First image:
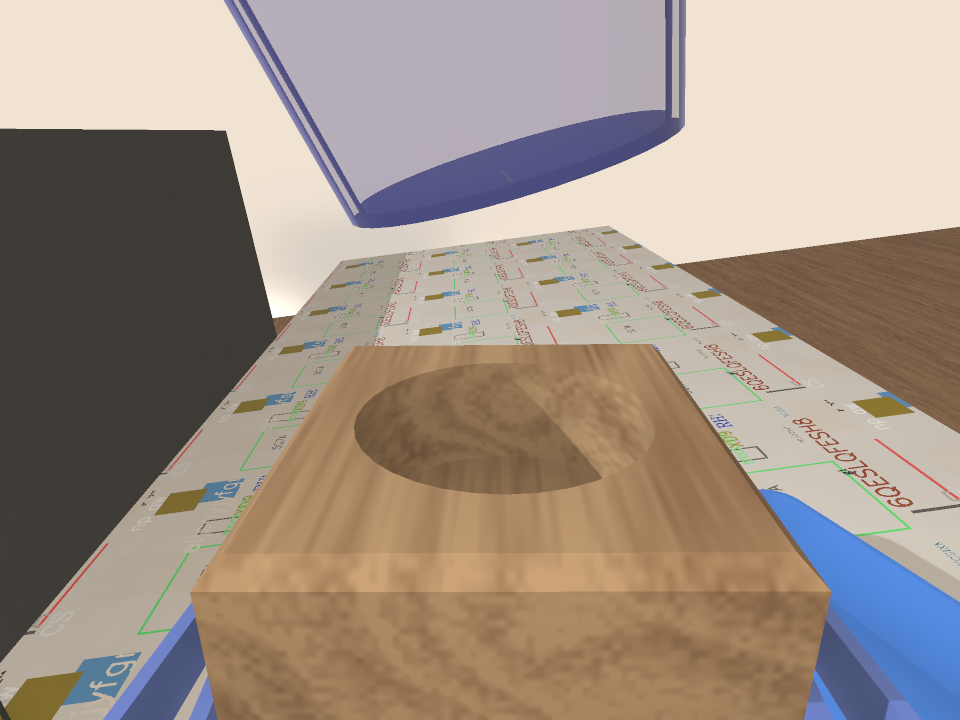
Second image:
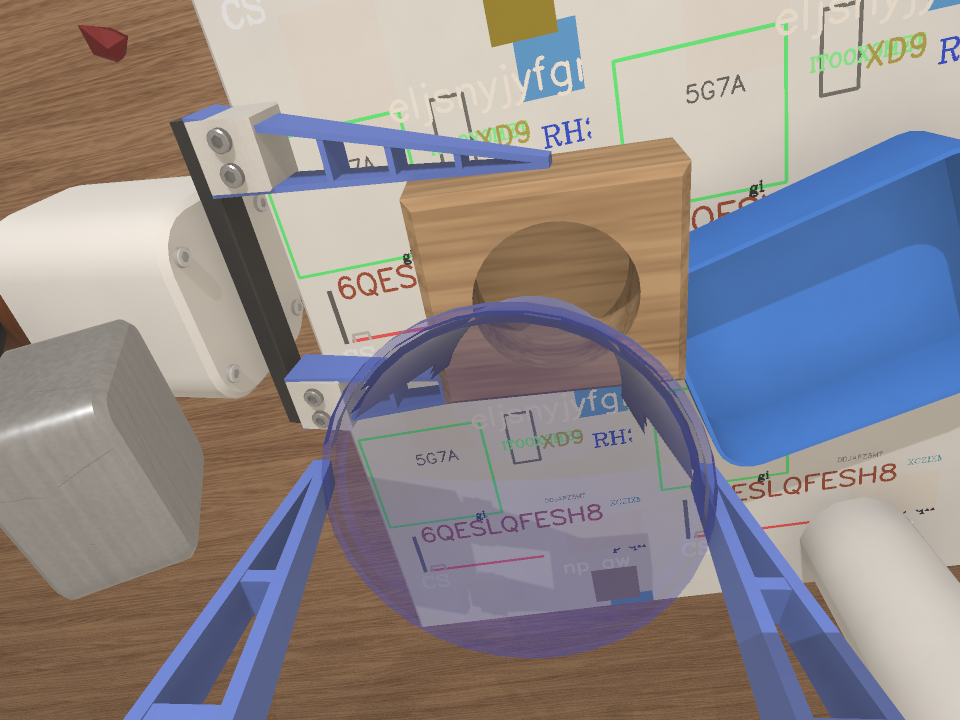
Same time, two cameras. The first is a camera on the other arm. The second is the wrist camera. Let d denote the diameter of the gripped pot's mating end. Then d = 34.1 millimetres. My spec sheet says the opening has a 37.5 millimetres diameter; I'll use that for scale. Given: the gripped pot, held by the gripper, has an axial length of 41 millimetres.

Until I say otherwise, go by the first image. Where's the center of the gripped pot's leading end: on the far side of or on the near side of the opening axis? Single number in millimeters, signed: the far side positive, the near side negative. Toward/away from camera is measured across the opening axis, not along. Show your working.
The first image: leading end at [511, 168], opening at [503, 414]
The second image: leading end at [533, 385], opening at [555, 301]
Let g be the gap along the axis, d the offset away from the first image's camera, and s the offset to the right in the first image
s ≈ 0.9 mm
In the first image it looks 24.9 mm out along the axis: 0.91 g + 0.42 d = 24.9
In the second image it looks -6.1 mm across the axis (right is positive): 1.0 d - 0.04 s = -6.1
Solving: g = 30.2 mm, d = -6.1 mm
So: -6.1
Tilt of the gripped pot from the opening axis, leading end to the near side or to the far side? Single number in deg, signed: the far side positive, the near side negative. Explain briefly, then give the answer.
If it were straight, the gripped pot would be seen about 87° from end-on
It's seen about 82° from end-on
Its back end leans 87 - 82 = 5° to the near side, so its leading end points to the far side
So: 5
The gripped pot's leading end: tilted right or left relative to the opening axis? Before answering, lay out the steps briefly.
Leading end at [511, 168]
10 mm back along its center line: [483, 64]
If it were straight, that would be at [511, 59]
The difference has a component of 27.9 px left
At about 10.46 px/mm, that's 27.9 / 10.46 = 2.7 mm
Its back end leans asin(2.7 / 10) = 16° that way, so its leading end points right
So: right
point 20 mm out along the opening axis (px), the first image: [503, 257]
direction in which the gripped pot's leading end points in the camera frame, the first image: [0.28, 0.87, 0.39]
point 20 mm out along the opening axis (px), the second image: [562, 348]
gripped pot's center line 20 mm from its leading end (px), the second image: [524, 430]
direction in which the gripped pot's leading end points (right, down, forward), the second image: [0.14, -0.31, 0.94]
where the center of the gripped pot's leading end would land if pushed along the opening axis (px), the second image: [529, 307]
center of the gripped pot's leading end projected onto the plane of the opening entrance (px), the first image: [511, 436]
